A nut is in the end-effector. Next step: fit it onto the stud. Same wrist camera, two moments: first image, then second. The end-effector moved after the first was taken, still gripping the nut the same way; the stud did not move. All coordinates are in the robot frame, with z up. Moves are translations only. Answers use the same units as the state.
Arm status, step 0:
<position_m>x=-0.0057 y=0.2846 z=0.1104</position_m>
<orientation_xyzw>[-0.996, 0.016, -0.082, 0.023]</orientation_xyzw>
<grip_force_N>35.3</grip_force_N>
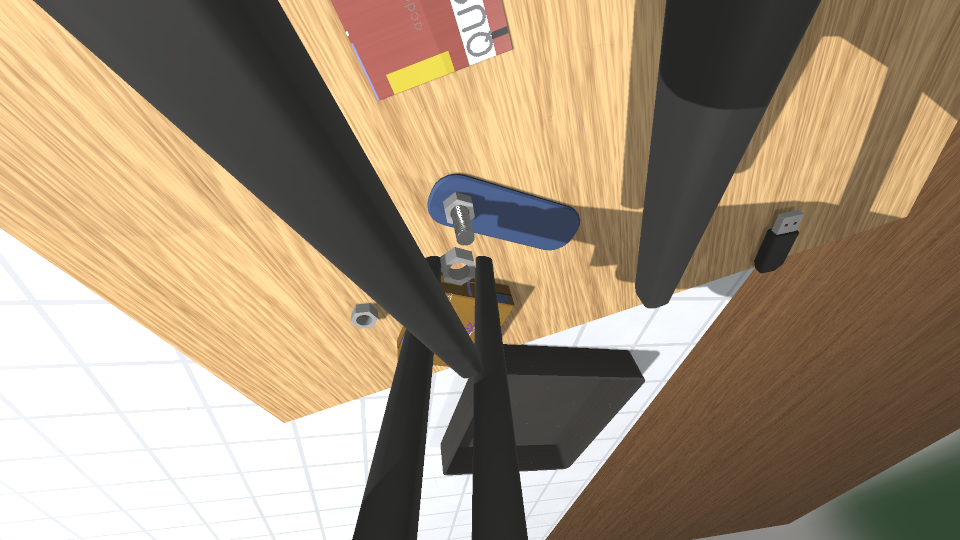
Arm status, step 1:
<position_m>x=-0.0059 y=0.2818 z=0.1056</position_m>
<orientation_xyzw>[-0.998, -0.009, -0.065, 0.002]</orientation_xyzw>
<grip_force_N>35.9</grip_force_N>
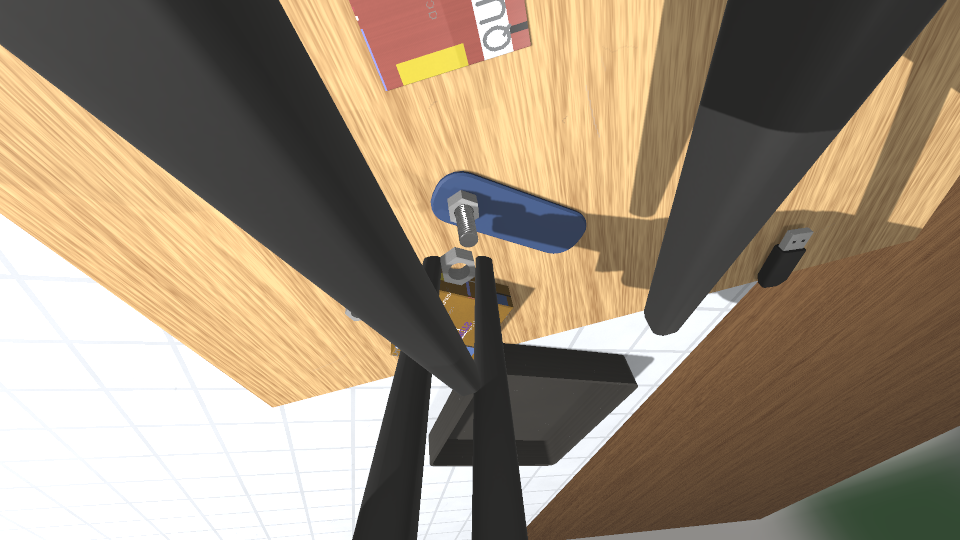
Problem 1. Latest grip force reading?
35.9 N
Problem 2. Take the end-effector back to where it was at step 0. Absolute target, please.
x=-0.0057 y=0.2846 z=0.1104
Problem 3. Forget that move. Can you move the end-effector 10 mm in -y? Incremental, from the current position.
x=0.0000 y=-0.0100 z=0.0000
